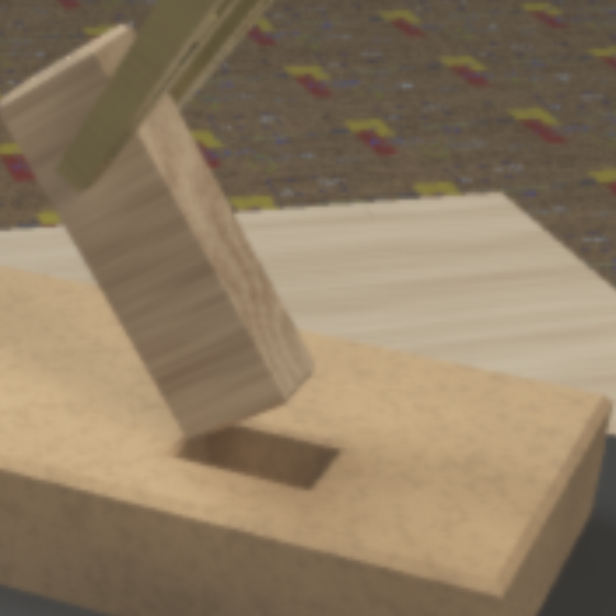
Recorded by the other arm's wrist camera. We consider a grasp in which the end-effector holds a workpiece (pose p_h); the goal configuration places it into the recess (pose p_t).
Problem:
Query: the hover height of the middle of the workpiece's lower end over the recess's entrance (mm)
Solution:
5.9 mm
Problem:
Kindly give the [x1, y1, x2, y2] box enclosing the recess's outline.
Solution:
[171, 413, 342, 487]
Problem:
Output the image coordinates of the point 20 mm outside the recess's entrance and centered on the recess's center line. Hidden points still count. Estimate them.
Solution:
(268, 308)
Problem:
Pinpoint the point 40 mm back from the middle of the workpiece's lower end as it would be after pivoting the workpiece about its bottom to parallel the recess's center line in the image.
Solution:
(277, 104)
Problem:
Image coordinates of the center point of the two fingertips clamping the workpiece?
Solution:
(103, 157)
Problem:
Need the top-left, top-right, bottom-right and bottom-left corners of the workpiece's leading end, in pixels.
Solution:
(223, 410), (311, 374), (285, 403), (197, 439)
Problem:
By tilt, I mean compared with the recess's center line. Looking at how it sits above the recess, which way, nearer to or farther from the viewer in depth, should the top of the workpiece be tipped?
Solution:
Toward the viewer
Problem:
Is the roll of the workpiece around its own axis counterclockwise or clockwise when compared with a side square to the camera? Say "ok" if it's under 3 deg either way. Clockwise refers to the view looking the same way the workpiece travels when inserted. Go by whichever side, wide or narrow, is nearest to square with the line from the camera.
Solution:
Clockwise
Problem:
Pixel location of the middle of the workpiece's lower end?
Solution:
(253, 407)
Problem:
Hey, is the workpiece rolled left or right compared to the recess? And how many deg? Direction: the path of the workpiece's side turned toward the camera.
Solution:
Left, 1.8 deg
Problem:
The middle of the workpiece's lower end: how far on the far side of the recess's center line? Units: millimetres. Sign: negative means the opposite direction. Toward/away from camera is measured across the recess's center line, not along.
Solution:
+0.3
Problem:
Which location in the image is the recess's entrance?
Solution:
(257, 449)
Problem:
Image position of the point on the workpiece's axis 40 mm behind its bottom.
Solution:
(100, 133)
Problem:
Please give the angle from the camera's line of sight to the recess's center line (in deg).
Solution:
62.2 deg
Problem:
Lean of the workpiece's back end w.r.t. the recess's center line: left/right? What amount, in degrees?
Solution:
Left, 32.9 deg
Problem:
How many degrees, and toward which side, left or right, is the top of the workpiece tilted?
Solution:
32.9 degrees, left
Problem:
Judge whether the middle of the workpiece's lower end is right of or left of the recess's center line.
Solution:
Left
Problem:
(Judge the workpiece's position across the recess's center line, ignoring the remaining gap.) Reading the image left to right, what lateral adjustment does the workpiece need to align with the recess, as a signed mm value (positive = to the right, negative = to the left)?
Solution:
+0.9 mm
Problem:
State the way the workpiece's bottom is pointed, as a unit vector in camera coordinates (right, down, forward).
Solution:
[0.50, 0.81, 0.30]
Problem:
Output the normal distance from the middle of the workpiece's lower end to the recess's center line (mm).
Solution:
1.0 mm
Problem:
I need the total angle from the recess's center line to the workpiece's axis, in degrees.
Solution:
34.6 deg
